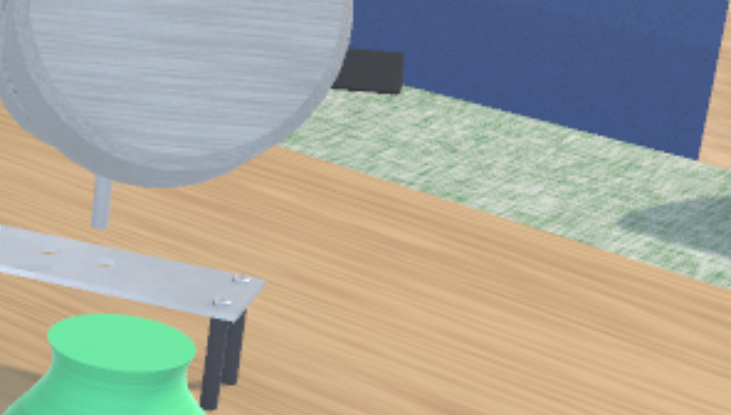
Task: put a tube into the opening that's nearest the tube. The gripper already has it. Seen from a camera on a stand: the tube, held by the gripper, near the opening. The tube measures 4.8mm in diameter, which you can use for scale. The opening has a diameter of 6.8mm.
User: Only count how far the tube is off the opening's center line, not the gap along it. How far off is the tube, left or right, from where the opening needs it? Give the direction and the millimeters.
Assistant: 3.2 mm left
